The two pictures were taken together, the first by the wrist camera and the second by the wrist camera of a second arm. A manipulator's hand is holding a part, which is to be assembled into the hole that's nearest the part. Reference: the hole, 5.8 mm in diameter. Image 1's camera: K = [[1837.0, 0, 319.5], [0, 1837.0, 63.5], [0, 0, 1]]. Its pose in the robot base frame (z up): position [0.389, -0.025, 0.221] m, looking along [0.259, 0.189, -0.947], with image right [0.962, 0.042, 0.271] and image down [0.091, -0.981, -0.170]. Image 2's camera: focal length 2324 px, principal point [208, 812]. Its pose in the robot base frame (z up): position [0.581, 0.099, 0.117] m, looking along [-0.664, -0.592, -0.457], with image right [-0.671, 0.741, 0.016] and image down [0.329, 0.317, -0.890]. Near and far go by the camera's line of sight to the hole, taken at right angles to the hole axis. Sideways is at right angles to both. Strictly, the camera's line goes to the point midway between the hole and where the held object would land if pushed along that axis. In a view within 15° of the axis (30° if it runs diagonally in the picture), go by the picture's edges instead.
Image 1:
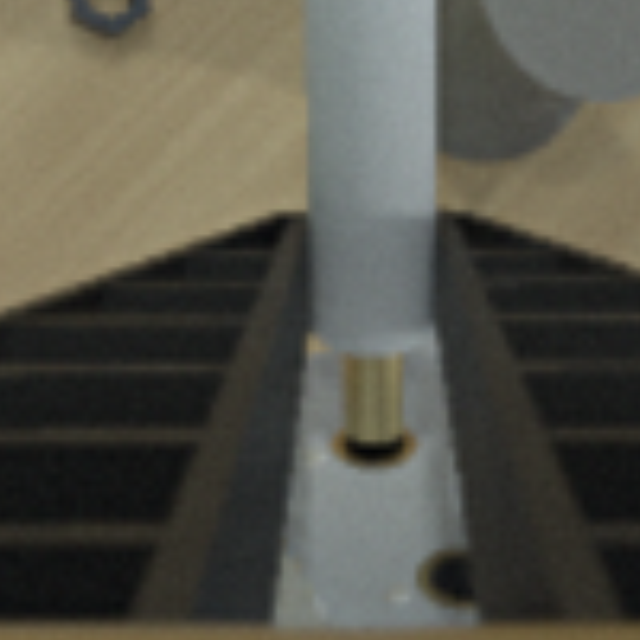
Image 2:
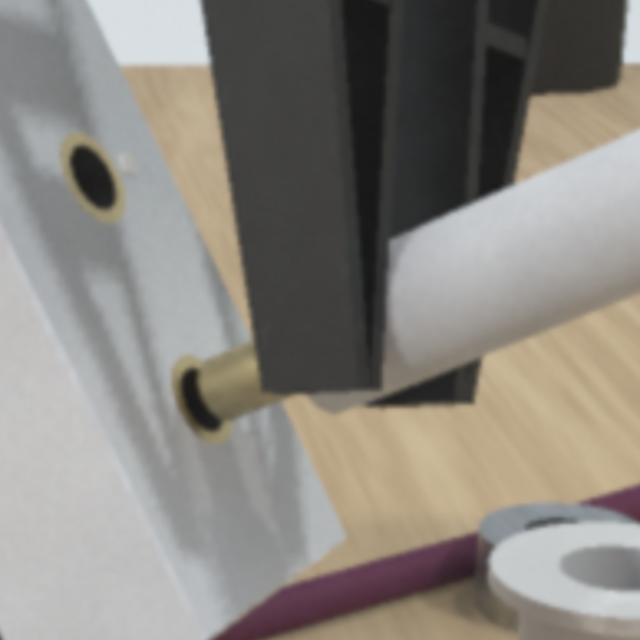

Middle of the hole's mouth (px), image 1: [374, 444]
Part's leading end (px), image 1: [373, 434]
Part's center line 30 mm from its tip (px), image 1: [370, 126]
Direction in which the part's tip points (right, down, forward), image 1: [0.02, 0.94, 0.34]
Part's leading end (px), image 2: [212, 393]
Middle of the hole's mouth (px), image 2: [202, 399]
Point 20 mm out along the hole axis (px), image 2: [395, 304]
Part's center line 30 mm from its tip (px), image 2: [518, 264]
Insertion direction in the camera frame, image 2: [-0.76, 0.27, 0.58]
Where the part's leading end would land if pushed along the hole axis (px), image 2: [201, 398]
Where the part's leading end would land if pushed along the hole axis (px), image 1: [374, 445]
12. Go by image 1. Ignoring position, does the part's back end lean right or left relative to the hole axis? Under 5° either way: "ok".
ok
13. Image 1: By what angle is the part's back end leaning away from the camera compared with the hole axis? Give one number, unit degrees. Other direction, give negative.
3.1
